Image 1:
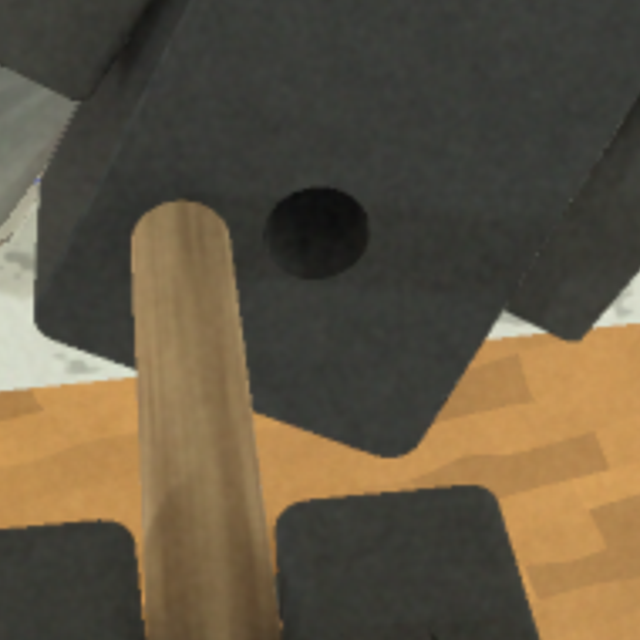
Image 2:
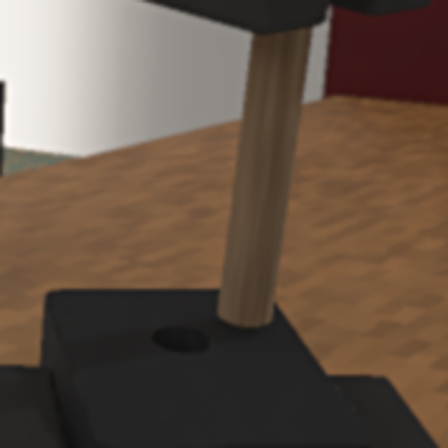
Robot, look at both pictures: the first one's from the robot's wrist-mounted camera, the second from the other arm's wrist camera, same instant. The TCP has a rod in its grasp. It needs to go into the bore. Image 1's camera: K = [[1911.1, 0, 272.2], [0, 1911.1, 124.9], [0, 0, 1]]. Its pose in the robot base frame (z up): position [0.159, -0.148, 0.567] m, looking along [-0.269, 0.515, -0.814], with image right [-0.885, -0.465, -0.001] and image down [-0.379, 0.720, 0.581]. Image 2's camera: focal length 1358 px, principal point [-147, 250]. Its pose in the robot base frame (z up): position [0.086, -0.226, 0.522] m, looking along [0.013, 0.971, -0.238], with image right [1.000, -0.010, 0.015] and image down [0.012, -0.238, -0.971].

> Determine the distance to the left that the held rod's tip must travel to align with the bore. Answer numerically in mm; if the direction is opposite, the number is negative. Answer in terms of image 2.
6.2
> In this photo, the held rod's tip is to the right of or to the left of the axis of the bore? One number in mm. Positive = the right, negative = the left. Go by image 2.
6.2
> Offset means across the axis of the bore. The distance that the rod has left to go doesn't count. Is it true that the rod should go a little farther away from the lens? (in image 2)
No
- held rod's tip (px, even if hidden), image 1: [180, 240]
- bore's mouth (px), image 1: [316, 233]
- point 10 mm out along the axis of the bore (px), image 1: [336, 325]
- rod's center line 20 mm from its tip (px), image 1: [197, 445]
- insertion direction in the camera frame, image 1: [-0.09, -0.46, 0.89]
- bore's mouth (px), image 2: [181, 339]
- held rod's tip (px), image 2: [244, 318]
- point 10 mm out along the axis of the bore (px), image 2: [191, 254]
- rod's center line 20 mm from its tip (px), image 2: [267, 146]
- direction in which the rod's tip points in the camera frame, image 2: [-0.01, 0.92, 0.40]
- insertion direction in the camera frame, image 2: [-0.01, 0.92, 0.40]
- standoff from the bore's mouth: 0.9 mm
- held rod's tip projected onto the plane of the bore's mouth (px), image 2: [243, 326]
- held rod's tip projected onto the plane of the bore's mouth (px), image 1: [179, 231]
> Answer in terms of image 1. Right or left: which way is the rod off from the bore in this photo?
It's off to the left.
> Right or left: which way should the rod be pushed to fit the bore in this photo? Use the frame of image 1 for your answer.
It should be pushed to the right.
